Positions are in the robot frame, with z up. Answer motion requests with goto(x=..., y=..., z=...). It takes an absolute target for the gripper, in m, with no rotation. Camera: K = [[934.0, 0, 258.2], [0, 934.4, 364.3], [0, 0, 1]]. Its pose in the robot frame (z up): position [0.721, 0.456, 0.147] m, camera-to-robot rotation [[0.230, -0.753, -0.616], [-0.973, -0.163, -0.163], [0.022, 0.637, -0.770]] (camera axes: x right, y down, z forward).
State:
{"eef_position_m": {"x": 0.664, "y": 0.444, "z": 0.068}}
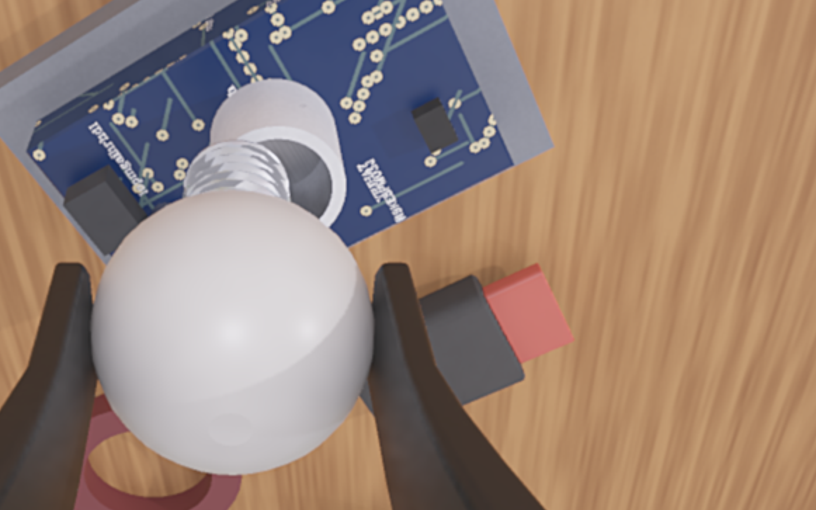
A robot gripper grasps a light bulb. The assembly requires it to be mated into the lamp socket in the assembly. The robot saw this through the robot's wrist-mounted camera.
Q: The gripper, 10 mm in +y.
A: goto(x=0.664, y=0.454, z=0.068)
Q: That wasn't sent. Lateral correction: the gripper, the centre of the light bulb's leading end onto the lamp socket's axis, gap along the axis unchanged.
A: goto(x=0.663, y=0.438, z=0.068)
